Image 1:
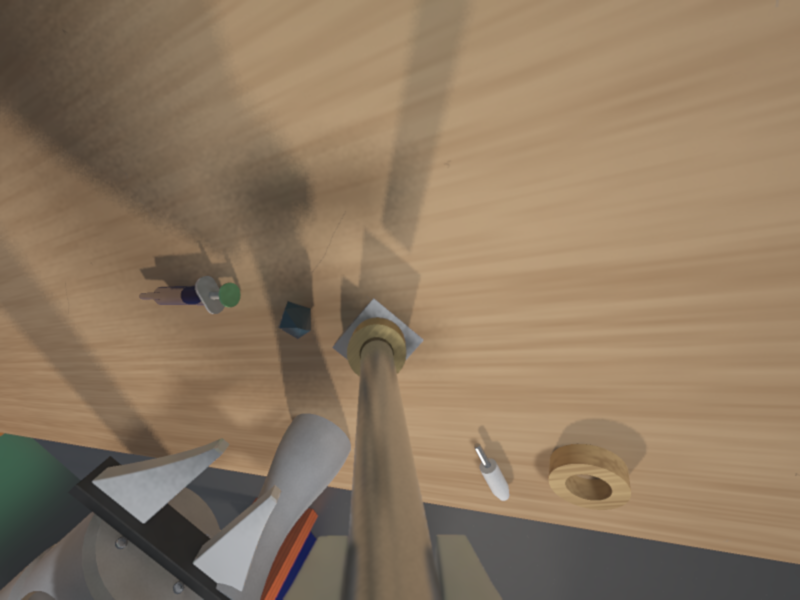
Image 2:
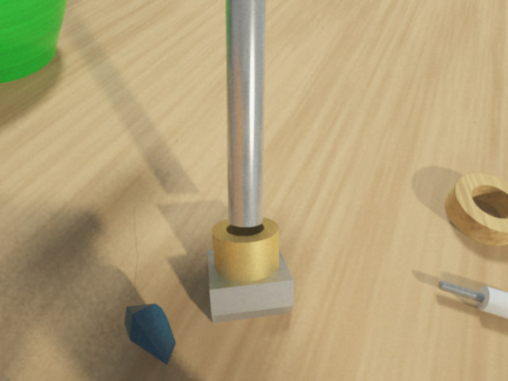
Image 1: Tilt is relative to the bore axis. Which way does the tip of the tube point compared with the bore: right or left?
Left

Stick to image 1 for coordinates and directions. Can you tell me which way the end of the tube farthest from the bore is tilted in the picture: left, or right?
Right

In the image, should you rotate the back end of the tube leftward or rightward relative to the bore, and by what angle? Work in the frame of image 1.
Leftward, 3°
